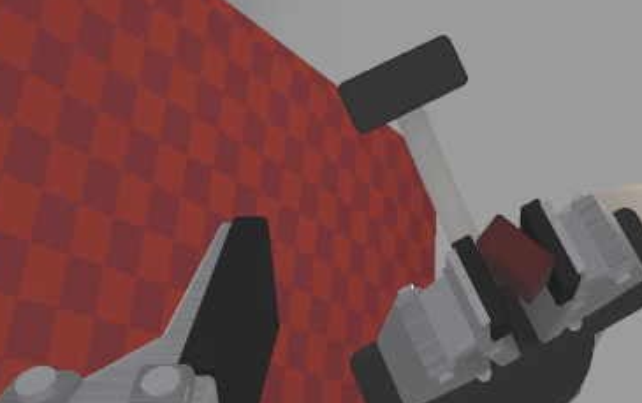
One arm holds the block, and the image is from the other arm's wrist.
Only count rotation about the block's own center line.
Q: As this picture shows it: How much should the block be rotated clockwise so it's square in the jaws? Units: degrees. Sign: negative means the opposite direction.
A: 24
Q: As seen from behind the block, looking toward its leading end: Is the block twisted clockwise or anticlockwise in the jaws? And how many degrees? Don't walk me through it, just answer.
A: 24° clockwise
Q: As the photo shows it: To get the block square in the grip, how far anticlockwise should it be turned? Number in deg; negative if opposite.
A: -24
